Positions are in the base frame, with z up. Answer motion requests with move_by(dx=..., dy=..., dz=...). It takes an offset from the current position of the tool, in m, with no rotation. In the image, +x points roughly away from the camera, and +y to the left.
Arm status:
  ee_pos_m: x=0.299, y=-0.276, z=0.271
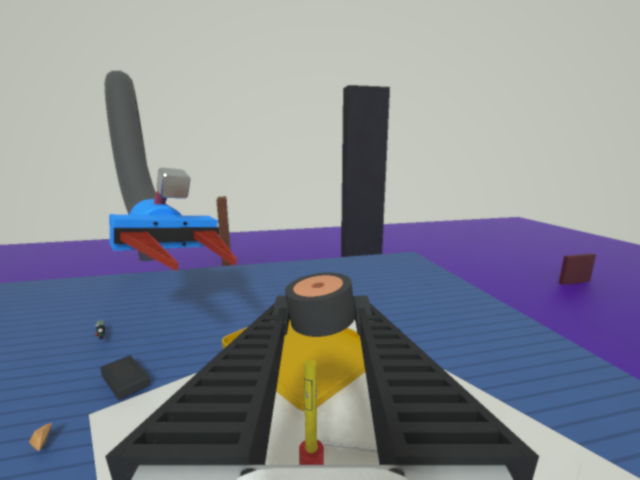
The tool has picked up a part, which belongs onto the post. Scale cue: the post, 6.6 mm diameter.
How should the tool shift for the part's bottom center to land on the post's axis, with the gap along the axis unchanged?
move_by(dx=-0.010, dy=0.007, dz=0.000)
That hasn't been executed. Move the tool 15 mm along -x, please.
move_by(dx=-0.015, dy=0.000, dz=0.000)
